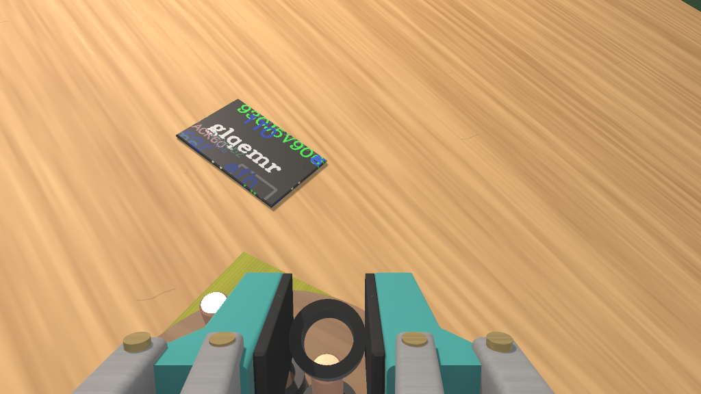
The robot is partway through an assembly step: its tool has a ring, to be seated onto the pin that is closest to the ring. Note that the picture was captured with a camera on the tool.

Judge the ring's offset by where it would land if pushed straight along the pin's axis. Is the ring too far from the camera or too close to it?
Too close to the camera, by 1 mm.

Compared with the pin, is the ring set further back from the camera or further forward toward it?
Further forward

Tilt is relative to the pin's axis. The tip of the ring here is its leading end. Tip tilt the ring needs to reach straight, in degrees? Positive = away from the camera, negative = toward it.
-21°

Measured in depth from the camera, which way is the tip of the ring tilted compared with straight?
Away from the camera

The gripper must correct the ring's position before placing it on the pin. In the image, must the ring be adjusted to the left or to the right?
To the left

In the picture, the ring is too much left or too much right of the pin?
Too much right
